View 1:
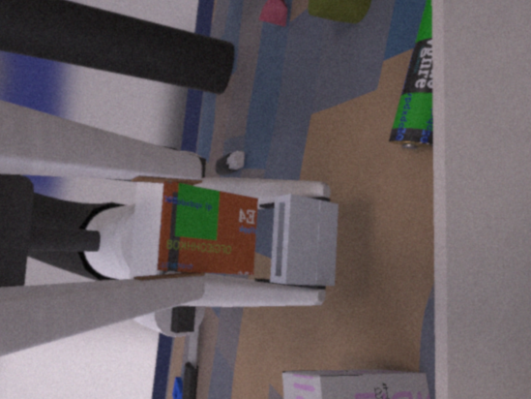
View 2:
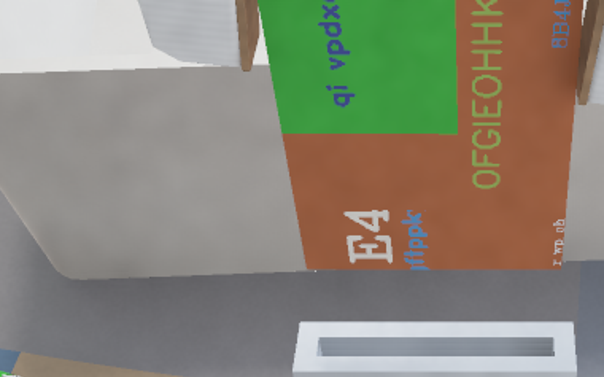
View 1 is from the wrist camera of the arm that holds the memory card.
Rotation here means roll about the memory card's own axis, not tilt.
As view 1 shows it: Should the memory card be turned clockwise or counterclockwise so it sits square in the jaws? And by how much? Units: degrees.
0.0°
